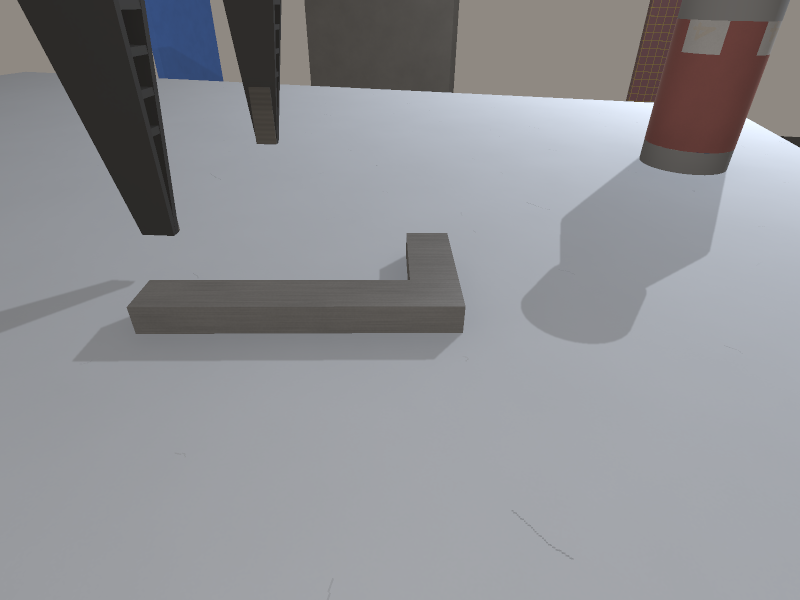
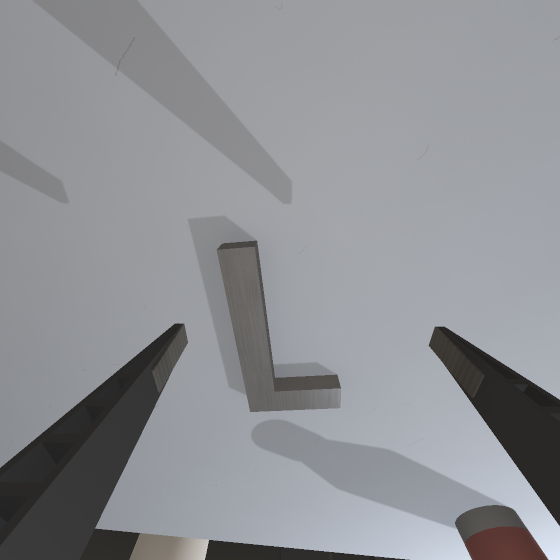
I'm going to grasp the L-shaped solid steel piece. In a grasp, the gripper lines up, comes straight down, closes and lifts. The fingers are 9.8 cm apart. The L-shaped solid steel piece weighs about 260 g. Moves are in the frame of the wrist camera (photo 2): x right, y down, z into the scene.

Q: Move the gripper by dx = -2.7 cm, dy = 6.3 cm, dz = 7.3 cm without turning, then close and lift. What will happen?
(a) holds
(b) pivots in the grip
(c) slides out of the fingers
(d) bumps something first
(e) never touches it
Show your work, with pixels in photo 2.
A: Open fingertips: [189, 398] and [327, 401]
Their height above the table: 0.4 cm
Way in: a finger hits the L-shaped solid steel piece at [330, 407].
Answer: d

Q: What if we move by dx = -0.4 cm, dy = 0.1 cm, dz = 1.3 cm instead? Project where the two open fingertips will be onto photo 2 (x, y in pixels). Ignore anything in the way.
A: [189, 328] and [405, 331]

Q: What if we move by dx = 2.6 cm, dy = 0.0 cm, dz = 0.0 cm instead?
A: [251, 333] and [497, 336]

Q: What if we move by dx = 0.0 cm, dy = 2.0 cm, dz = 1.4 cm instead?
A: [198, 369] and [411, 373]

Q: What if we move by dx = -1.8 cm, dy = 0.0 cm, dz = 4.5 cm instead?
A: [186, 316] and [351, 318]

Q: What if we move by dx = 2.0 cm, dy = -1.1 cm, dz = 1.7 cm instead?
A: [242, 300] and [451, 303]

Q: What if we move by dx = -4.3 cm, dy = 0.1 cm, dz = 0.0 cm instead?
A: [79, 334] and [322, 337]

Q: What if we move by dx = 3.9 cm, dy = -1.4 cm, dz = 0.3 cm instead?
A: [281, 298] and [520, 300]

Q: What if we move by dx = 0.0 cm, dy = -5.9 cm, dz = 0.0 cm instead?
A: [186, 186] and [431, 187]
